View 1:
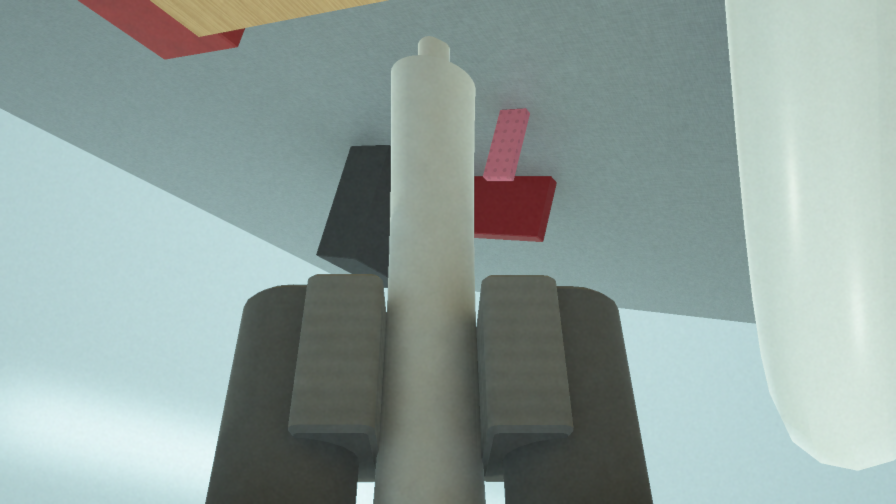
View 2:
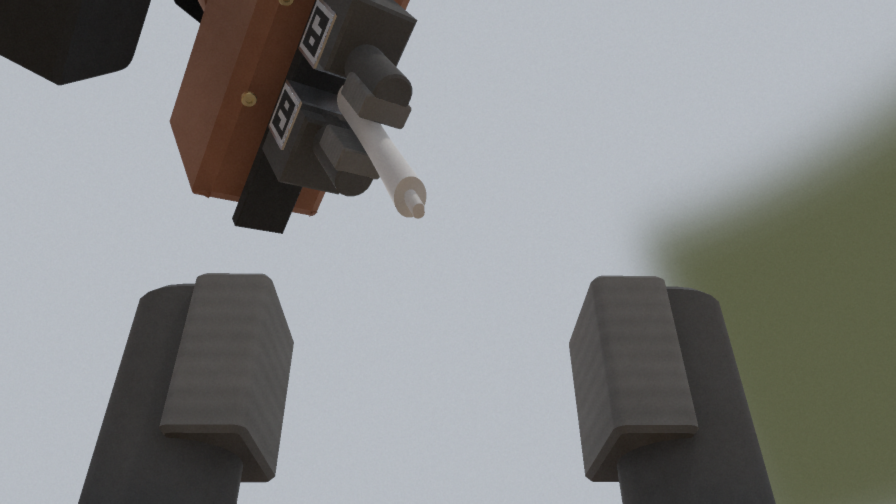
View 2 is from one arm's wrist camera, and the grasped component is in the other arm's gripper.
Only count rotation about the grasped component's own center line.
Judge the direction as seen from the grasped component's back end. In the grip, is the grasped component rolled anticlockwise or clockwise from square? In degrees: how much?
32° clockwise
